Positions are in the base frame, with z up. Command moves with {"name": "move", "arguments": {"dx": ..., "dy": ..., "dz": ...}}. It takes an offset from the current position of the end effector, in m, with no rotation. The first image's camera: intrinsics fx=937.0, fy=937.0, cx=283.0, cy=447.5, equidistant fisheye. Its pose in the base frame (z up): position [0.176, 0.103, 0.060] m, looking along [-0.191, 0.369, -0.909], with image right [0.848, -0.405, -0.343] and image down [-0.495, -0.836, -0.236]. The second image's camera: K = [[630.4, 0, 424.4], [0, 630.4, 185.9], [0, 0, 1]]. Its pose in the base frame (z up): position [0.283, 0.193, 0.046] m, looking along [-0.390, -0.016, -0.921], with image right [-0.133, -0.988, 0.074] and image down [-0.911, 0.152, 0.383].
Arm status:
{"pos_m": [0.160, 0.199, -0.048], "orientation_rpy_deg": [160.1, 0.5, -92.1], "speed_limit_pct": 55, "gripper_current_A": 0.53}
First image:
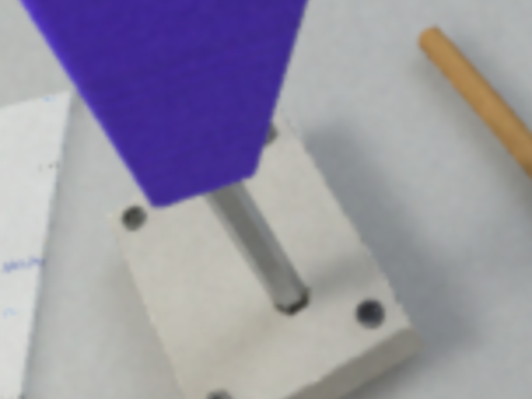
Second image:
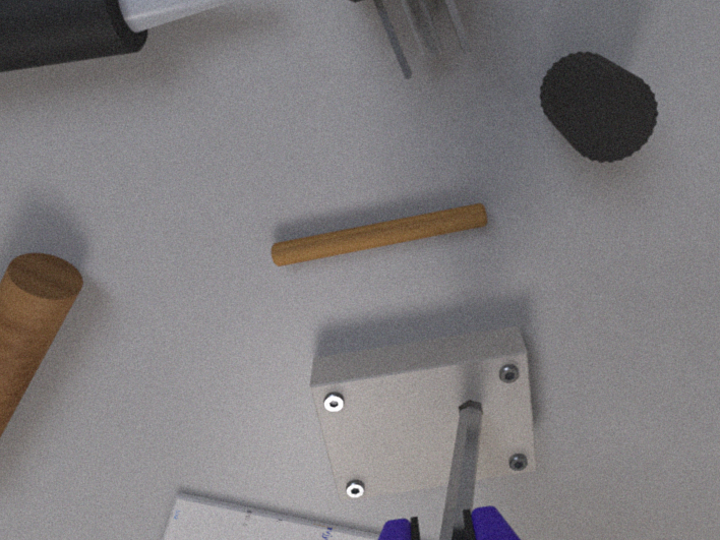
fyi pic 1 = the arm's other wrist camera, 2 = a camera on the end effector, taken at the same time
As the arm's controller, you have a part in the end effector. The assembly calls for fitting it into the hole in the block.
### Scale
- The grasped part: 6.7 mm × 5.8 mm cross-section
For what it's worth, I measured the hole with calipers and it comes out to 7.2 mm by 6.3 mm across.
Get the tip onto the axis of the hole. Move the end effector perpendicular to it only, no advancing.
{"name": "move", "arguments": {"dx": 0.000, "dy": 0.000, "dz": 0.000}}
